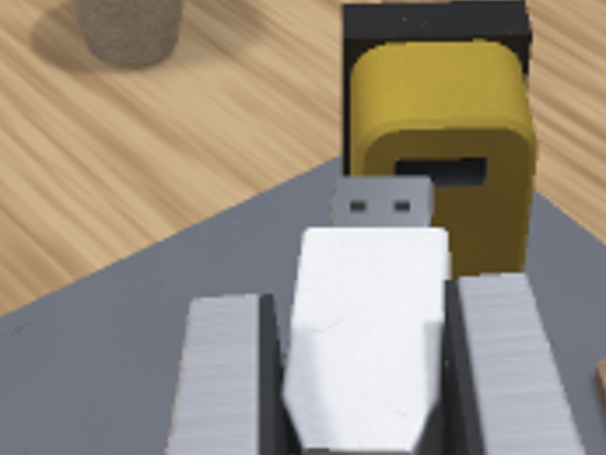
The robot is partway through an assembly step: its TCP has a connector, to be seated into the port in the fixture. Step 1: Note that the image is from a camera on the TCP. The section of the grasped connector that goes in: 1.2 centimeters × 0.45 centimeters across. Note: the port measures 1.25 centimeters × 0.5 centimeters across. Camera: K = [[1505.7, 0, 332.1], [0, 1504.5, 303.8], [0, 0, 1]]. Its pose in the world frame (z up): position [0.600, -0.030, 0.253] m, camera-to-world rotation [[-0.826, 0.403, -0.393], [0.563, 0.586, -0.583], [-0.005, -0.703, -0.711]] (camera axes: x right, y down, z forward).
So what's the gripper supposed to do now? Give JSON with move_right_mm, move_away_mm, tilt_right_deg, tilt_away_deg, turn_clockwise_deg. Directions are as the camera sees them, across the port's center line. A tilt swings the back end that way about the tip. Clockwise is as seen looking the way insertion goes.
{"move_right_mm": 7.5, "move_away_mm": 10.1, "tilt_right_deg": 7, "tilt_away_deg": 1, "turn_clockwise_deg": 4}

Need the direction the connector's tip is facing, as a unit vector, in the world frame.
[-0.63, -0.78, 0.01]

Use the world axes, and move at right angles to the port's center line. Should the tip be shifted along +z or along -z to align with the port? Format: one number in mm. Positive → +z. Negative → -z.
-9.1

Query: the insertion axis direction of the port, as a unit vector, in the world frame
[-0.53, -0.85, 0.00]
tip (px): x=383, y=190
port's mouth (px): x=440, y=173
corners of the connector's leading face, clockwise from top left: x=334, y=176, x=431, y=176, x=432, y=203, x=336, y=203
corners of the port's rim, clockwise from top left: x=394, y=160, x=487, y=157, x=485, y=185, x=393, y=188
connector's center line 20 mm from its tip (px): x=373, y=304
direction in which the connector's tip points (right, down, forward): [0.08, -0.71, 0.70]
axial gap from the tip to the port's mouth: 13.6 mm
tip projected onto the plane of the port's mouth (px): x=377, y=121
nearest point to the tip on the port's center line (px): x=449, y=241
